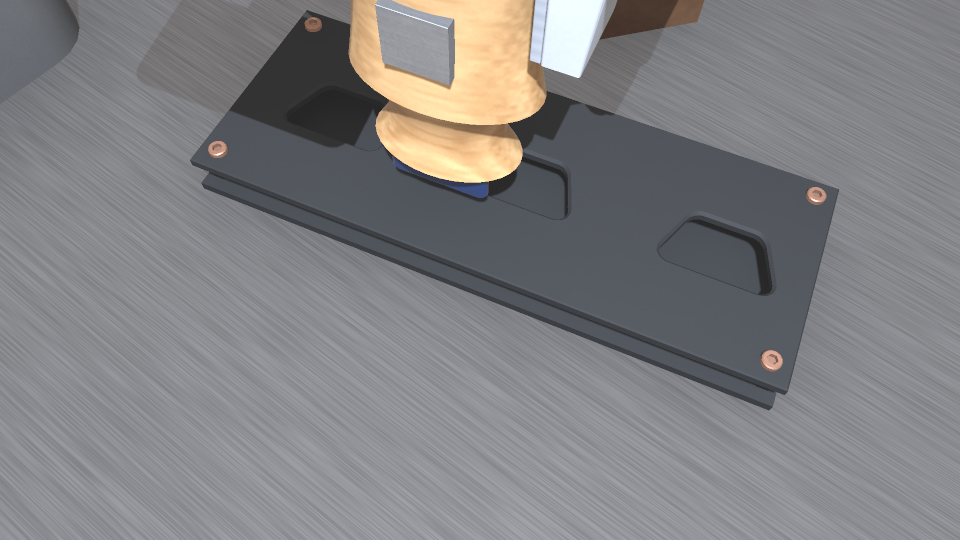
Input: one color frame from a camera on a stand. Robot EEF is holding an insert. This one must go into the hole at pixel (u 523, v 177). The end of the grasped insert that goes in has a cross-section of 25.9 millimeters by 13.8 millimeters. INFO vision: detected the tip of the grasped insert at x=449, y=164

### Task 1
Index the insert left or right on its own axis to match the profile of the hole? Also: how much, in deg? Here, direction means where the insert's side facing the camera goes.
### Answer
0 degrees
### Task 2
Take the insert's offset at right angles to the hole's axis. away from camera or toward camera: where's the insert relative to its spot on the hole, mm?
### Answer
toward camera, 2 mm
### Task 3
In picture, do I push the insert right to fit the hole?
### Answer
Yes
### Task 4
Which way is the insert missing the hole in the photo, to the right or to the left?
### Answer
It's missing it to the left.
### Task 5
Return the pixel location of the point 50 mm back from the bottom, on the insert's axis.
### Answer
x=444, y=11
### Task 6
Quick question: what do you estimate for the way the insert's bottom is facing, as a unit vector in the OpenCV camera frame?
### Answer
[-0.02, 0.49, 0.87]
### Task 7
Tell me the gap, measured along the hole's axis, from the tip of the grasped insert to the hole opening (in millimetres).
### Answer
8 mm
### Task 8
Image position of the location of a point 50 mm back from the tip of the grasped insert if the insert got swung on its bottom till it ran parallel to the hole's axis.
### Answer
x=444, y=11
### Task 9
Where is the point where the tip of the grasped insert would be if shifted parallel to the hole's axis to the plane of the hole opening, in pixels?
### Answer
x=449, y=181
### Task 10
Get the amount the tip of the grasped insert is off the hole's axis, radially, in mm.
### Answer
19 mm
